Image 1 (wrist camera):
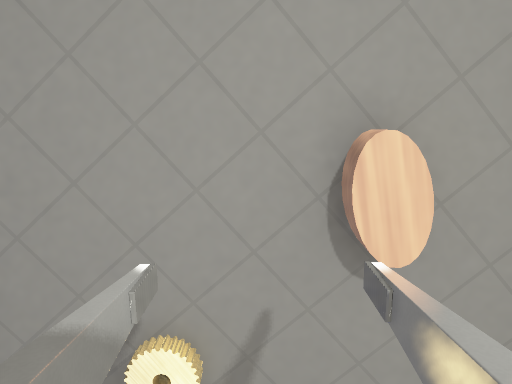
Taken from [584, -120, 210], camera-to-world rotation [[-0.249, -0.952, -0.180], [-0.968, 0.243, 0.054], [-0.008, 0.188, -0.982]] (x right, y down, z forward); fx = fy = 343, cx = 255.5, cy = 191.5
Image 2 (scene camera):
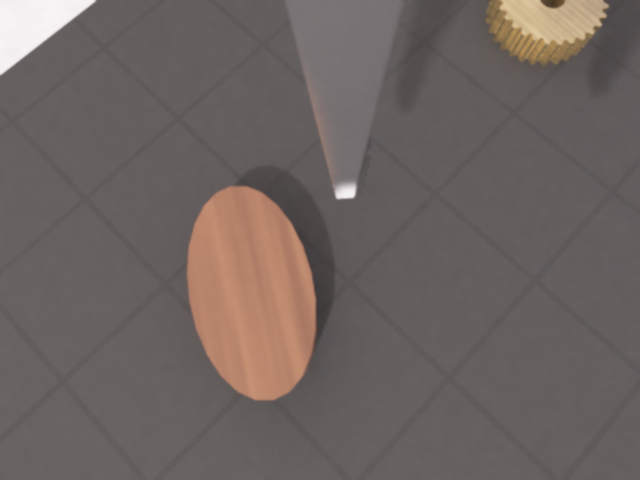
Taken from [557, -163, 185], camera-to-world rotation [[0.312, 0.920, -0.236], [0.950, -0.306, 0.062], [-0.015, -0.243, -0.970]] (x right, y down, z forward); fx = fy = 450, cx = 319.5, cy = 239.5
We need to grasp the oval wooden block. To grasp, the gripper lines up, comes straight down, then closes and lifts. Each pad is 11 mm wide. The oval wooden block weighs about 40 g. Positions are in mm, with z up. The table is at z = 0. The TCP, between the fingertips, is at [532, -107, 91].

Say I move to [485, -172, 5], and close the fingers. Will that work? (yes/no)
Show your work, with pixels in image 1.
Open fingertips: [316, 261] and [437, 260]
Their height above the table: 5 mm
Way in: clear.
The fingers overlap it by 20 mm from their tips.
They only catch its edge, so the first finger pushes it aside.
Answer: no

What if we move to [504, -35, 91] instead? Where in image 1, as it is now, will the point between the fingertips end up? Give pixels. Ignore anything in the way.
[99, 379]

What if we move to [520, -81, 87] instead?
[202, 313]

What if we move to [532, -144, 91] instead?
[358, 252]

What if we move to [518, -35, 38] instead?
[136, 287]

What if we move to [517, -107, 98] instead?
[270, 321]

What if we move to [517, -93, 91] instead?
[234, 318]

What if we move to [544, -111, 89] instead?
[262, 239]
